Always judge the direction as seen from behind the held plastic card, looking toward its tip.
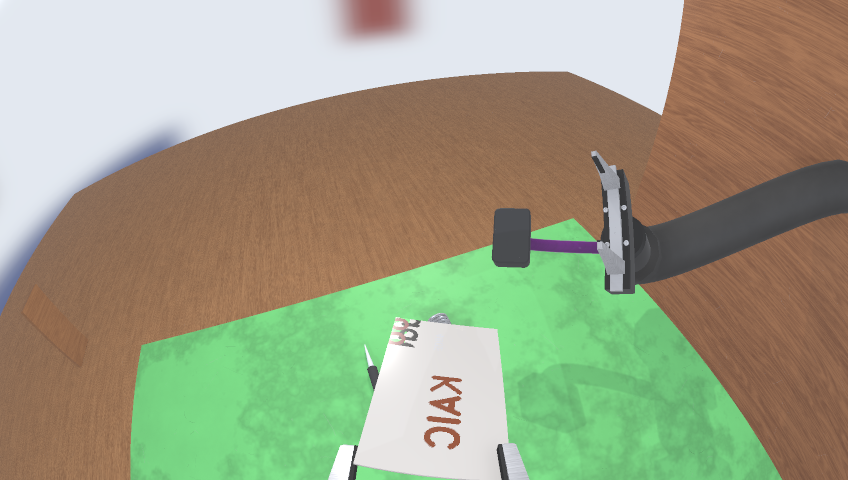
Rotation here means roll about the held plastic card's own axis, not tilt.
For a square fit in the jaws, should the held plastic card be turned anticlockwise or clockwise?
anticlockwise
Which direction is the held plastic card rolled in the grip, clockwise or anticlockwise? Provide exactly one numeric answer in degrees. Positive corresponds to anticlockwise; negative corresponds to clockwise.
-5.3
